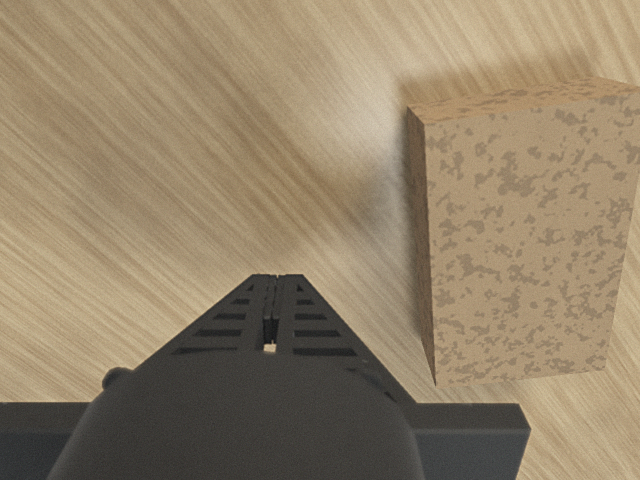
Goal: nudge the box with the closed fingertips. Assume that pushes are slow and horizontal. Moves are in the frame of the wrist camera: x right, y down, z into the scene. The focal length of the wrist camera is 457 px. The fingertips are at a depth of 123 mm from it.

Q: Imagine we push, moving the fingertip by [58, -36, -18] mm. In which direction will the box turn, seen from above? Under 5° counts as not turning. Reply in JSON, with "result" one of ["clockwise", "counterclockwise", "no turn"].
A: {"result": "clockwise"}
